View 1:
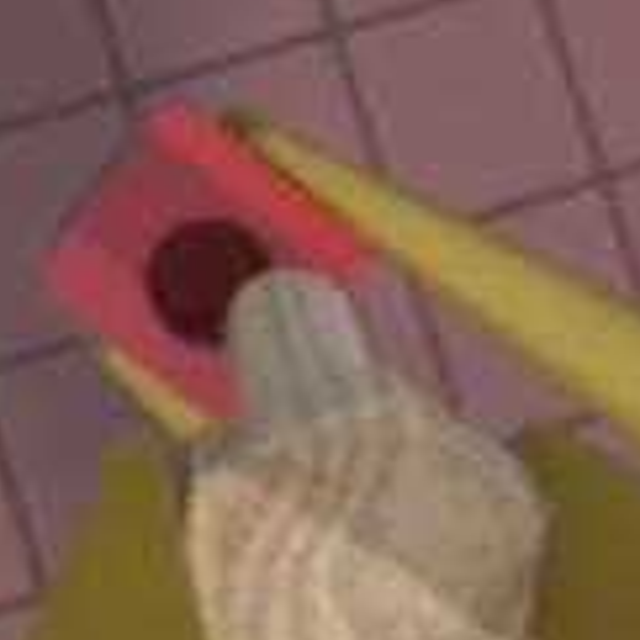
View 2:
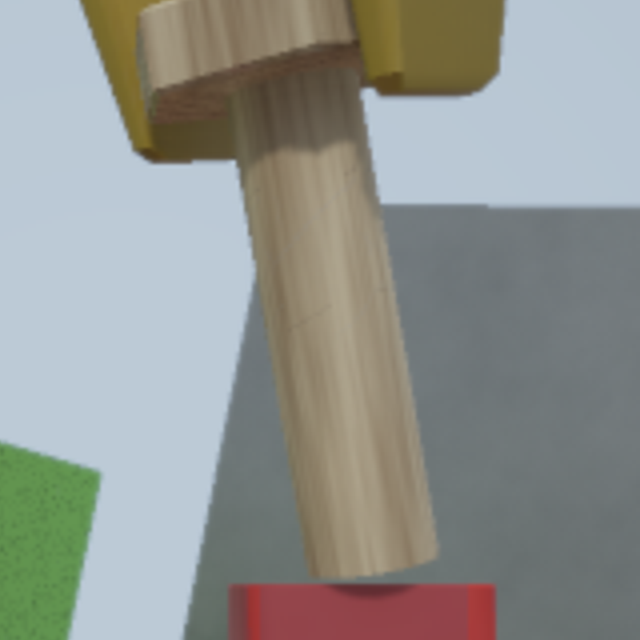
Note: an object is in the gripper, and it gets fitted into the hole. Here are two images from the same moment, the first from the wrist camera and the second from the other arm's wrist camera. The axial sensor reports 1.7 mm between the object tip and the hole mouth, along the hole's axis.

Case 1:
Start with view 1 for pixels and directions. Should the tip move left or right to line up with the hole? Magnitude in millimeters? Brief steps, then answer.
Tip at (288, 327), hole at (210, 282)
Gap along the axis ≈ 1.7 mm
Pushed straight in, it lands at (286, 325)
Its miss has a component of 76.7 px right
Scale that way ≈ 10.94 px/mm
Offset = 76.7 / 10.94 = 7.0 mm
So: left, 7.0 mm
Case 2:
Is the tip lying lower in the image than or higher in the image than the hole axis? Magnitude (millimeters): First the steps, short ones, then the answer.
Tip at (288, 327), hole at (210, 282)
Gap along the axis ≈ 1.7 mm
Pushed straight in, it lands at (286, 325)
Its miss has a component of 42.2 px toward the bottom of the picture
Scale that way ≈ 10.88 px/mm
Offset = 42.2 / 10.88 = 3.9 mm
So: lower, 3.9 mm
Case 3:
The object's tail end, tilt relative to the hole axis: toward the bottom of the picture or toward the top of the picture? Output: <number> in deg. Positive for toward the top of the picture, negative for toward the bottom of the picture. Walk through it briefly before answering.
Tip at (288, 327)
30 mm back along its center line: (325, 470)
If it were straight, that would be at (322, 380)
The difference has a component of 92.1 px toward the bottom of the picture
At about 13.18 px/mm, that's 92.1 / 13.18 = 7.0 mm
Its tail end leans asin(7.0 / 30) = 13° that way, so its tip points toward the top of the picture
So: -13
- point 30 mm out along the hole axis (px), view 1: (228, 326)
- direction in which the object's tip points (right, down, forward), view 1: [0.02, -0.26, 0.97]
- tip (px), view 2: (372, 563)
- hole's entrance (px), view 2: (346, 583)
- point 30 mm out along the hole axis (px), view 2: (342, 261)
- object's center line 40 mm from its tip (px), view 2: (293, 101)
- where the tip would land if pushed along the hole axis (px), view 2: (373, 583)
